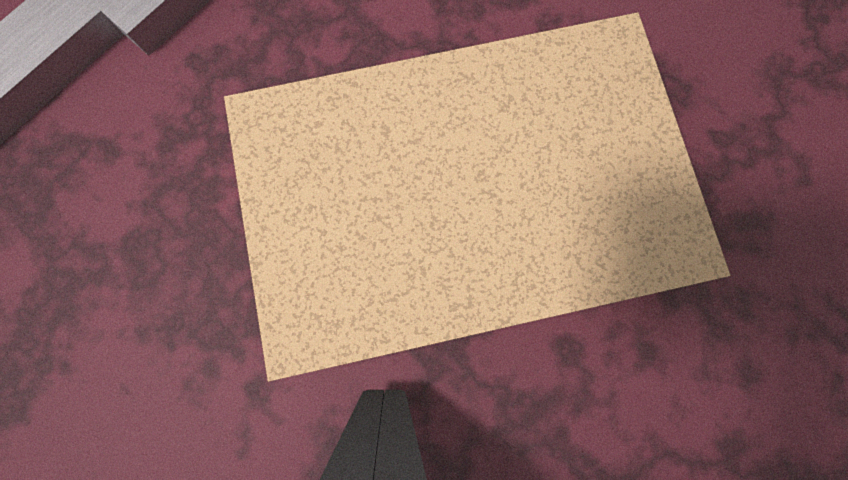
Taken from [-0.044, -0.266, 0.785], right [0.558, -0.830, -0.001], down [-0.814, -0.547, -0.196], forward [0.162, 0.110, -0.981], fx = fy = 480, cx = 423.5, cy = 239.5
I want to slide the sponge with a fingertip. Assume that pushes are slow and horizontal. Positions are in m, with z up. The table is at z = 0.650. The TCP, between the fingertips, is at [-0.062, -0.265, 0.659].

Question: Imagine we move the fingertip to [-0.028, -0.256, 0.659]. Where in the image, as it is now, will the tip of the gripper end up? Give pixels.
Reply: [428, 262]

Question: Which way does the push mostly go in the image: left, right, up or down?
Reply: up

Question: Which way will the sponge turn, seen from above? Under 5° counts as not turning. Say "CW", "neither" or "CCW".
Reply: CW
